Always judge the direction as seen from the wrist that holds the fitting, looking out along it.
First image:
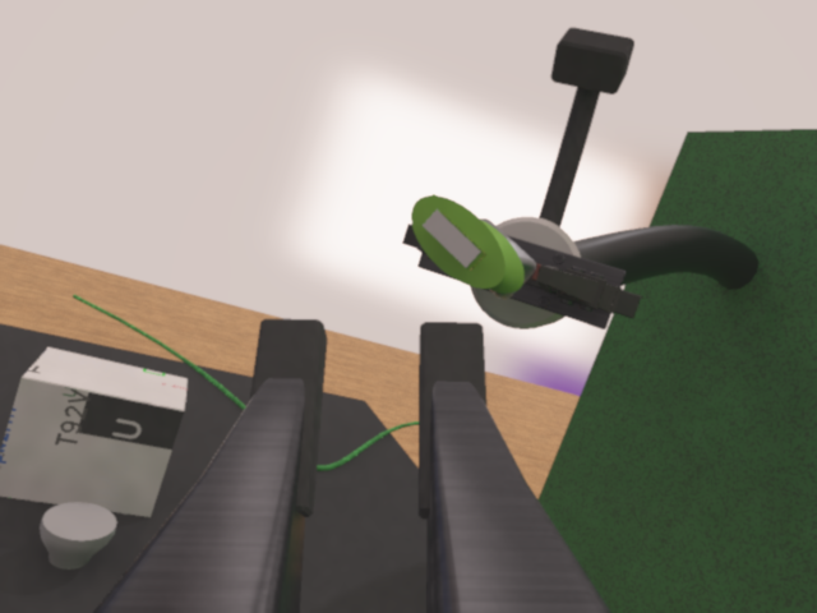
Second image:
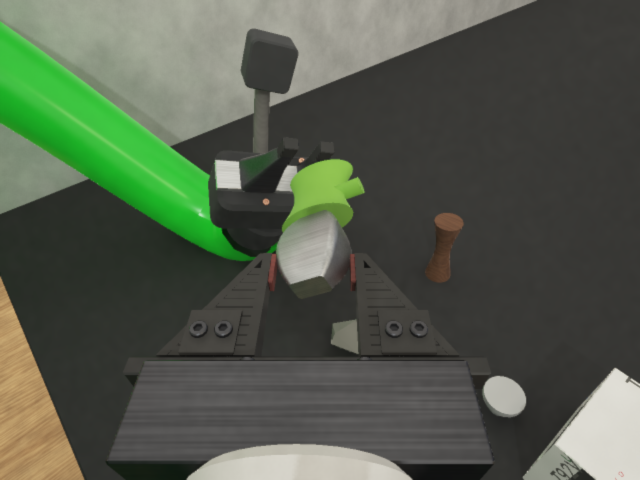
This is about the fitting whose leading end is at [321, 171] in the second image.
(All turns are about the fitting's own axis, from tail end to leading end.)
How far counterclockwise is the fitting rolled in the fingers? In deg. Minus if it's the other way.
25
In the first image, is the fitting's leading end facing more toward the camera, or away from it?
Toward
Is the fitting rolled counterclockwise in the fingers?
Yes
